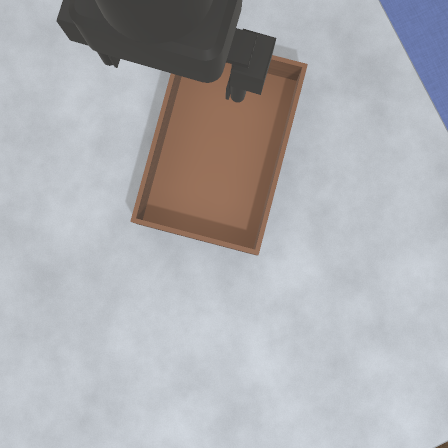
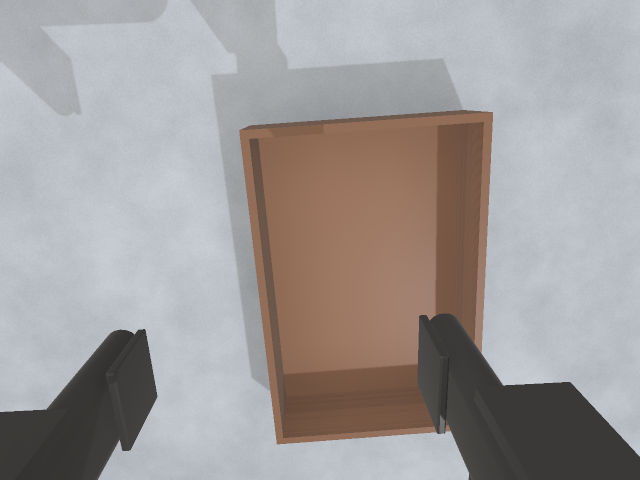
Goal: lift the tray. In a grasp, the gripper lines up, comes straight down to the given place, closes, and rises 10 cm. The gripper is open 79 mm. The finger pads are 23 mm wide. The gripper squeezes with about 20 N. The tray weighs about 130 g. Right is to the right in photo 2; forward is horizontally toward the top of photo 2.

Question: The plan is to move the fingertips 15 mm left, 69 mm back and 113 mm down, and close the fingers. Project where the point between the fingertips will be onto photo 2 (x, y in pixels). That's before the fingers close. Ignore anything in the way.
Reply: (271, 352)

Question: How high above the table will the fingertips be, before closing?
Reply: 15 mm

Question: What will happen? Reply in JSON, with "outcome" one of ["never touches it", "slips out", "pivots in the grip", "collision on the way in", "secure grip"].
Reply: {"outcome": "secure grip"}

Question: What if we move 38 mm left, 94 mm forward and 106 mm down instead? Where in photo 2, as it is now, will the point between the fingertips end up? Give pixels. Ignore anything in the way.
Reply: (208, 50)

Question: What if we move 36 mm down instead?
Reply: (290, 303)

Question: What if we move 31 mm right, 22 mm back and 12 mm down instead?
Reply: (378, 394)

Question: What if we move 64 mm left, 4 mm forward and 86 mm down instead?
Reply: (158, 251)

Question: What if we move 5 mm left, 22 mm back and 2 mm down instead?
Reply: (270, 414)

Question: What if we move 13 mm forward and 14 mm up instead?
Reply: (281, 343)

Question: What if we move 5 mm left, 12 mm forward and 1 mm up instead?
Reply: (268, 323)

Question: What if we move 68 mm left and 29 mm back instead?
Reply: (69, 441)
